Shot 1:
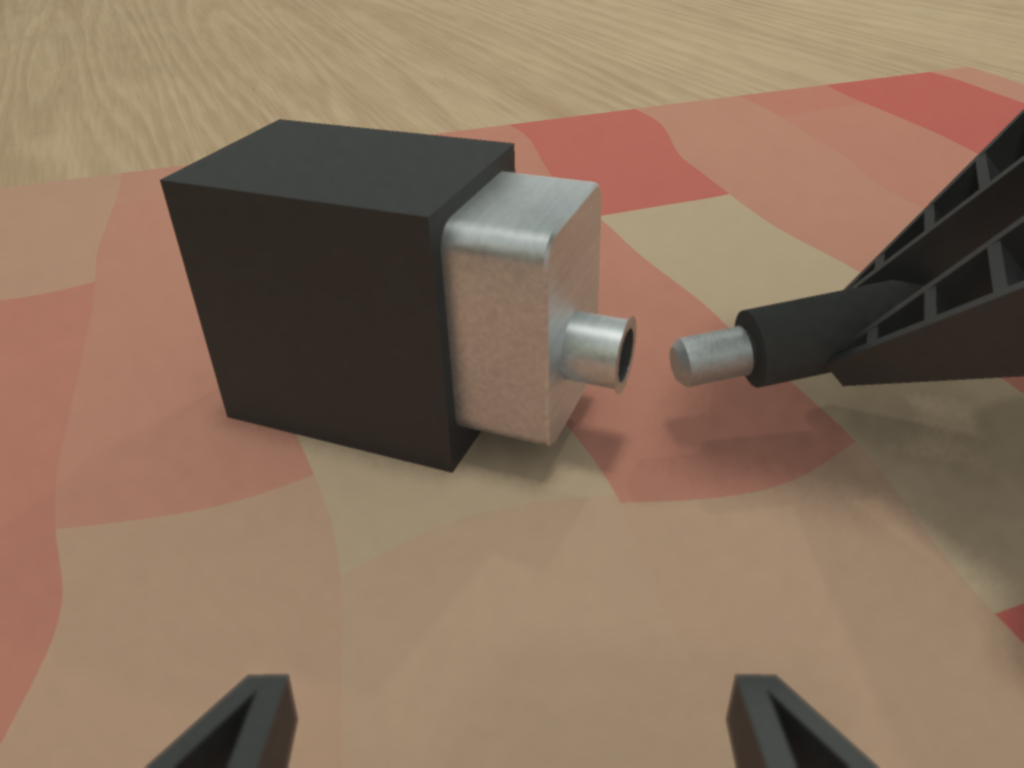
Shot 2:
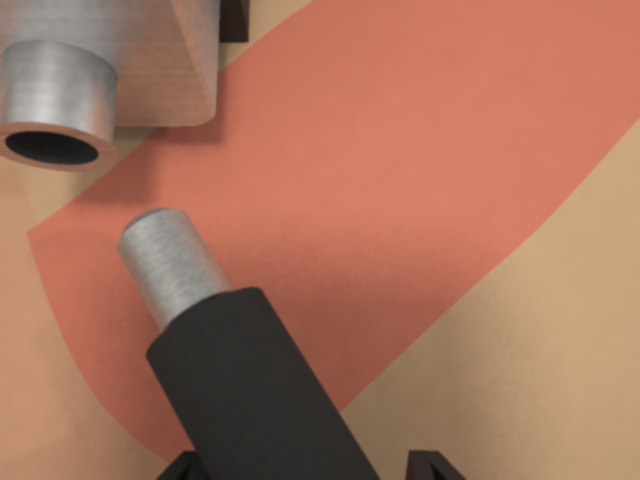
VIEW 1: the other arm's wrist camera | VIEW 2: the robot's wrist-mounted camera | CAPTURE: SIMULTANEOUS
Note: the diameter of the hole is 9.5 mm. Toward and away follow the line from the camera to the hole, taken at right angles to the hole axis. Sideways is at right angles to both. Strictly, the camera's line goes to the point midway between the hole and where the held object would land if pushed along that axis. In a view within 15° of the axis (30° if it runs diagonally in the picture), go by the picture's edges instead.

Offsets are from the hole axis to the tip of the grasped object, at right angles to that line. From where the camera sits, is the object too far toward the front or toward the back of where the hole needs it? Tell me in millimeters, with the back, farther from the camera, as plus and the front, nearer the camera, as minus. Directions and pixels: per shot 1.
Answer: +11 mm
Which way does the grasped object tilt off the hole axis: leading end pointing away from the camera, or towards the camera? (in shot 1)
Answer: Towards
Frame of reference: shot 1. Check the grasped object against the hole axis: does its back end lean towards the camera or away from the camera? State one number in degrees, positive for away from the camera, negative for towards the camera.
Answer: 25.2
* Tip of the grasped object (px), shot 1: (675, 364)
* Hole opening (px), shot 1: (625, 355)
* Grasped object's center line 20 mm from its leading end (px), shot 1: (781, 342)
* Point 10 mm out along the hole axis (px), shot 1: (684, 366)
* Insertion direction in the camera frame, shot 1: [-0.93, -0.19, 0.32]
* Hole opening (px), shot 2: (53, 148)
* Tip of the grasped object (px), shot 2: (147, 224)
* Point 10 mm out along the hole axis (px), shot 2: (43, 237)
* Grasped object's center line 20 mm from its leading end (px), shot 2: (233, 371)
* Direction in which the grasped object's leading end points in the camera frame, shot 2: [-0.54, -0.79, 0.29]
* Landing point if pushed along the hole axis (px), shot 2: (151, 168)
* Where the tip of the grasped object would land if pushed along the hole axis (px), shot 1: (637, 357)
